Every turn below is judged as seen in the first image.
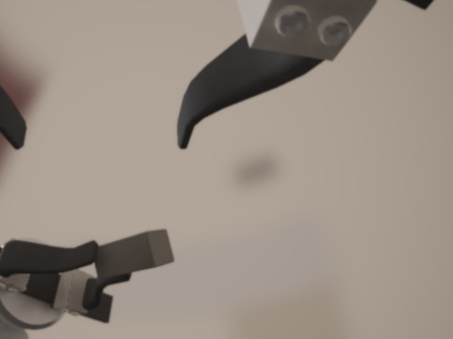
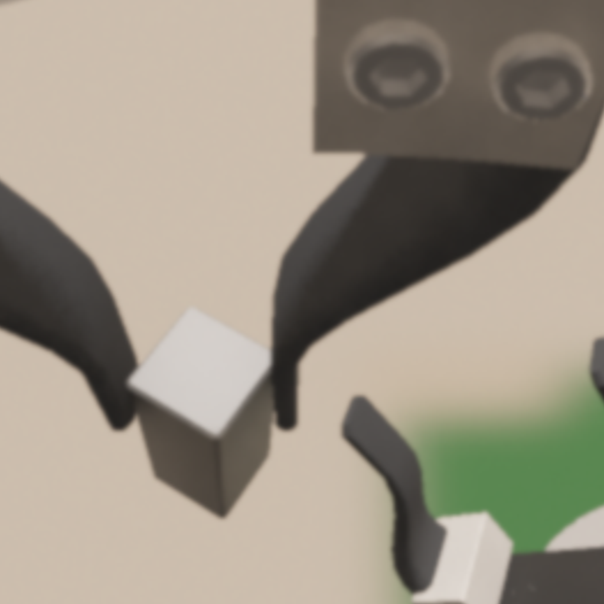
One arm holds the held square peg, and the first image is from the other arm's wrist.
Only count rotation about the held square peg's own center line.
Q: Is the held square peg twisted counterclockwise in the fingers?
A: Yes
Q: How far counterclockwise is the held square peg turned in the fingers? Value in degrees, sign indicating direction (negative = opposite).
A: 31
